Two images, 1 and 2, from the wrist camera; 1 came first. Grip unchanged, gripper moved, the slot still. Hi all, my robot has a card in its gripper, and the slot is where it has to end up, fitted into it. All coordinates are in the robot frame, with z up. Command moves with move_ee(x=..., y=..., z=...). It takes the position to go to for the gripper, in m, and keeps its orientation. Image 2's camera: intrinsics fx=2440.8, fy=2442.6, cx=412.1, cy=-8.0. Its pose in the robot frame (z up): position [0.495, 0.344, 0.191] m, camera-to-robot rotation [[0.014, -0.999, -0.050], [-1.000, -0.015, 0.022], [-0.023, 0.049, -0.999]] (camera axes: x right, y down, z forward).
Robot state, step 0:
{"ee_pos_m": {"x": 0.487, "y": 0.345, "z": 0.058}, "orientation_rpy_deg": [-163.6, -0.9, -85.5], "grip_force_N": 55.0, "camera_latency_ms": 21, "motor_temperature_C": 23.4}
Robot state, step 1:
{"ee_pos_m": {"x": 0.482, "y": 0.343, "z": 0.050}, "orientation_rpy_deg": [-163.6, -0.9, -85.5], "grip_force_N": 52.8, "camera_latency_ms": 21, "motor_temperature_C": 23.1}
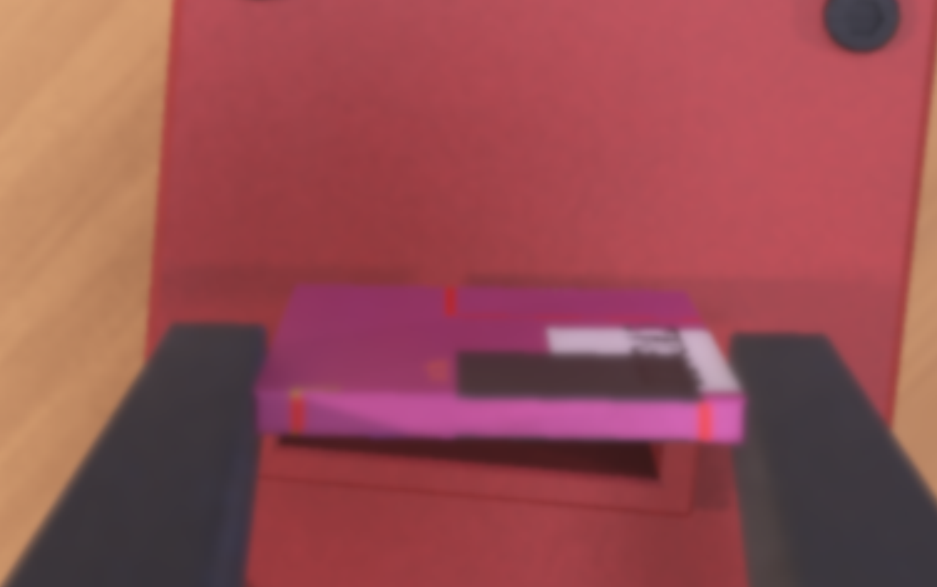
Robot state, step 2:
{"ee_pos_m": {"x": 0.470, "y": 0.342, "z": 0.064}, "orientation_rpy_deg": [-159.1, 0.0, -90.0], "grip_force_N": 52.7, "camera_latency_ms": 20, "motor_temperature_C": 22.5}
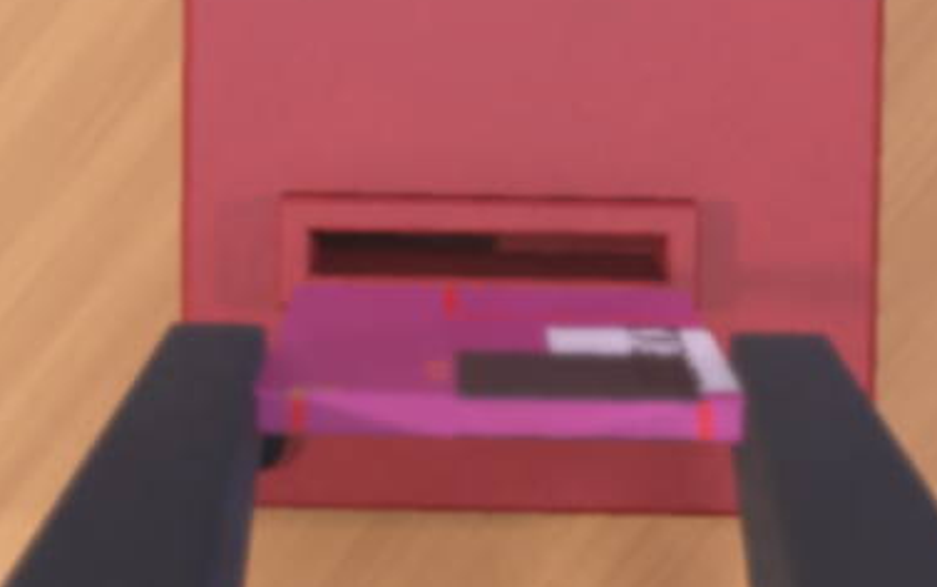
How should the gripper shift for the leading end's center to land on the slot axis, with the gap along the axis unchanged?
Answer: move_ee(x=0.470, y=0.342, z=0.064)
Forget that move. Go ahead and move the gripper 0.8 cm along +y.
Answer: move_ee(x=0.470, y=0.350, z=0.064)
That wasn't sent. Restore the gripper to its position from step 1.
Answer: move_ee(x=0.482, y=0.343, z=0.050)
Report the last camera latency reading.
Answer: 20 ms
